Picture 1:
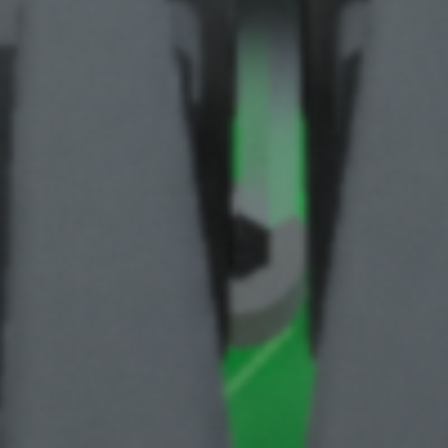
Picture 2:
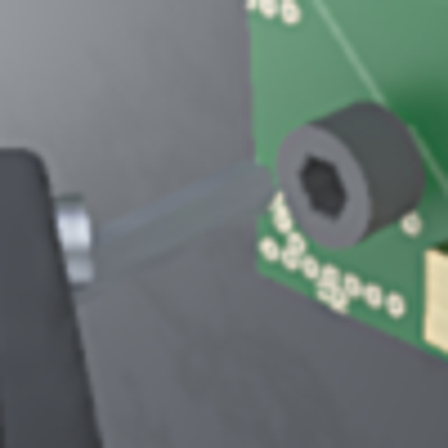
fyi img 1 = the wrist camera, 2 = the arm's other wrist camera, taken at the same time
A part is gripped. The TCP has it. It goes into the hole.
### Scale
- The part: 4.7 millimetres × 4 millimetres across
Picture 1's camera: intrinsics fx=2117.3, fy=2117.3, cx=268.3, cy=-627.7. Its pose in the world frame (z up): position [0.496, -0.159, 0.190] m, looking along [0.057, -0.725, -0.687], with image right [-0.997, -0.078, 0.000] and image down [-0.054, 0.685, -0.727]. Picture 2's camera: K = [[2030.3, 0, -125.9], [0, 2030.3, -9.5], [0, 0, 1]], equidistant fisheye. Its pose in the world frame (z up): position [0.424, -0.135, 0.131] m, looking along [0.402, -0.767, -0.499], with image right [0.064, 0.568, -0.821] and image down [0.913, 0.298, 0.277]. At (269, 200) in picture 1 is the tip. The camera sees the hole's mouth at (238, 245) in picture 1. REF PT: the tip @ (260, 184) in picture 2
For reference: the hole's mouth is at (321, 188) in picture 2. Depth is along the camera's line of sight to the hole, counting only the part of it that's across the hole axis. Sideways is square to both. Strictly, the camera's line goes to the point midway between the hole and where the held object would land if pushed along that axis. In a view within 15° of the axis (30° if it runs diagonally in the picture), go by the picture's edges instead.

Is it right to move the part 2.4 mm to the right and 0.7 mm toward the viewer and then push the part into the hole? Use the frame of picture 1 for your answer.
No. That move goes the wrong way. Move the part 2.4 mm to the left and 0.7 mm toward the viewer. Then push it straight in.
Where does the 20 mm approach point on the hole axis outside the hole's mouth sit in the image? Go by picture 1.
(236, 120)
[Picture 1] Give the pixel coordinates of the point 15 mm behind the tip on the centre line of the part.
(269, 106)
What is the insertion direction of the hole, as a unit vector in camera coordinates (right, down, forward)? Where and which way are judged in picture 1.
[0.00, 0.73, 0.69]
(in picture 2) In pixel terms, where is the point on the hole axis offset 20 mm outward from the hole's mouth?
(133, 278)
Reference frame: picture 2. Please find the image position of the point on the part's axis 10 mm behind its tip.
(165, 229)
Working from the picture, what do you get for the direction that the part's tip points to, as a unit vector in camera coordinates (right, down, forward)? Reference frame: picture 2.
[0.81, -0.28, 0.51]
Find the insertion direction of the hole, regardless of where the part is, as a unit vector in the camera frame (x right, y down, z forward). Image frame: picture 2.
[0.82, -0.28, 0.50]
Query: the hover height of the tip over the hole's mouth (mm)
6.1
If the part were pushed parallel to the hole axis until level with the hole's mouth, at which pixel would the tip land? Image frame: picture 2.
(314, 158)
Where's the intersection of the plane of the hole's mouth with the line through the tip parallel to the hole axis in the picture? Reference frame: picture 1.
(269, 236)
